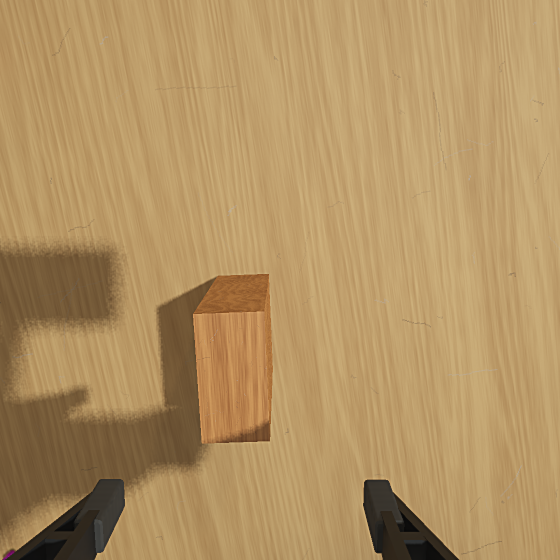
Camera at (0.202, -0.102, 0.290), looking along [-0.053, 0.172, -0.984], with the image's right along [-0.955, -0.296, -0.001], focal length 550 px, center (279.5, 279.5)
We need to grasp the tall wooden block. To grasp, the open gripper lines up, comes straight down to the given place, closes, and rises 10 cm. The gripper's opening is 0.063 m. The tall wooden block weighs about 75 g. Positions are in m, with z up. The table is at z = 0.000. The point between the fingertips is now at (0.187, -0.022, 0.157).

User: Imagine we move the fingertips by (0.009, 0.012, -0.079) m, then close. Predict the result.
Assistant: It's held firmly, and lifts cleanly.

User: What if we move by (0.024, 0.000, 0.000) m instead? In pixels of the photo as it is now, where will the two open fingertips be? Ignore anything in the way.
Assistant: (34, 467) and (275, 468)

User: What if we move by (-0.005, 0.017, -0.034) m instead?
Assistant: (153, 484) and (344, 485)

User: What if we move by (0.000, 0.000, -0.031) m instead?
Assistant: (152, 438) and (348, 438)

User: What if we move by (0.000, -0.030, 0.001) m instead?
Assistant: (153, 389) and (402, 390)

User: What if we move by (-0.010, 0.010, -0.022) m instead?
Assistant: (168, 489) and (373, 490)

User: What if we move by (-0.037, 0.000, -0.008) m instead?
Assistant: (260, 512) and (483, 513)
